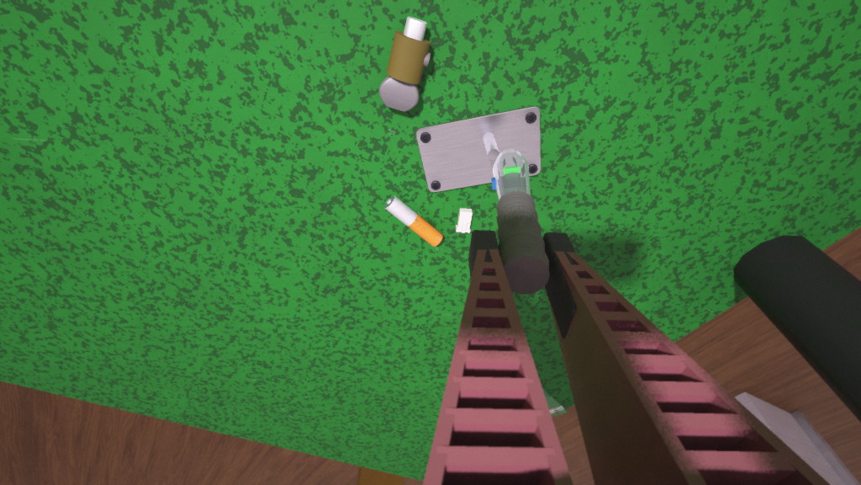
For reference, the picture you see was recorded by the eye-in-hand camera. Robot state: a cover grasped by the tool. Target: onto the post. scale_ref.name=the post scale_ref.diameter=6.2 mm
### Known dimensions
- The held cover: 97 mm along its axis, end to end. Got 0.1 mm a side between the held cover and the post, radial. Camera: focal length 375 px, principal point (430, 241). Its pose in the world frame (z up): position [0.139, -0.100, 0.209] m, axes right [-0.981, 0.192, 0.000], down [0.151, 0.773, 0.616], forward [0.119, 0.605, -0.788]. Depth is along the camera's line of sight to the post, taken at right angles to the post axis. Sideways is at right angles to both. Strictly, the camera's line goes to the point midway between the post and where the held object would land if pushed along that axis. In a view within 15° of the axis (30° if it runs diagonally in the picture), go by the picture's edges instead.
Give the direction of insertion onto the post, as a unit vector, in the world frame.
[0.00, 0.00, -1.00]

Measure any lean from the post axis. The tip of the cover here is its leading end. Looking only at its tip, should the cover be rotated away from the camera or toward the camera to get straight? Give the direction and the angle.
Toward the camera, 10°

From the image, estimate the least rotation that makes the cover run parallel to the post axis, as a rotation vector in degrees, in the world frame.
[-9, -6, 0]

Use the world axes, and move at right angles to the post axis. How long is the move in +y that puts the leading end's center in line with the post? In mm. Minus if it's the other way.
0.0

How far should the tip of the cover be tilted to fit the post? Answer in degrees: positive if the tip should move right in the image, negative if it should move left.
-4°

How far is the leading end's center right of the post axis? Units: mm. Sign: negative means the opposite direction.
6.3

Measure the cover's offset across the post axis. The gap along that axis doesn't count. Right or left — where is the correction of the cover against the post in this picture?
Left

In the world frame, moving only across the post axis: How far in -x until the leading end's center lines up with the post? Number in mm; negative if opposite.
-6.5
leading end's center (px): (509, 162)
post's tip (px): (493, 154)
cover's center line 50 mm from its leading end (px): (515, 204)
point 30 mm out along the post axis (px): (502, 182)
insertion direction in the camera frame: [0.00, -0.62, 0.79]
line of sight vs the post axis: 27°
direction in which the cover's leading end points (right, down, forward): [0.14, -0.51, 0.85]
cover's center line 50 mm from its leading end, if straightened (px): (530, 219)
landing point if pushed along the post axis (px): (505, 152)
